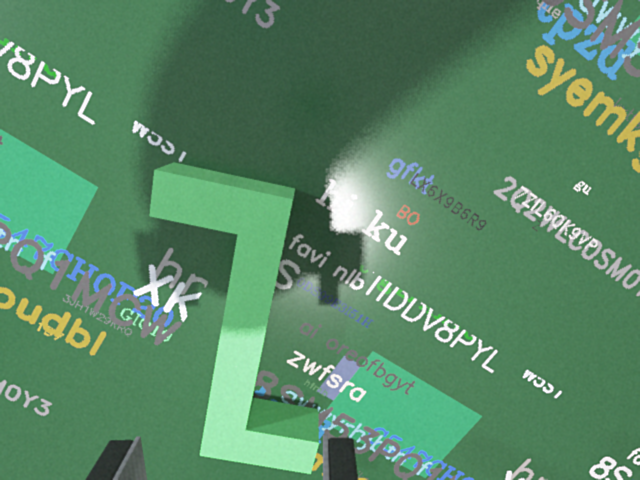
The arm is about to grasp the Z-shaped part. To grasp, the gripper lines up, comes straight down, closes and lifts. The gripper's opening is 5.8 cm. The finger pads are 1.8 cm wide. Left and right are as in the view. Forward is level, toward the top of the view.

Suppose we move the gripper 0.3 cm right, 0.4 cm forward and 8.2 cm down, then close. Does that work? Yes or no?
Yes

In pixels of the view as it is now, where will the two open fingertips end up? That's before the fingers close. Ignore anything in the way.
(212, 324) and (326, 323)

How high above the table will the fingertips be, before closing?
0.9 cm

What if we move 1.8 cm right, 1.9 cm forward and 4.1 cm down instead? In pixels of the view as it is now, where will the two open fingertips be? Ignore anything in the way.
(221, 340) and (364, 338)
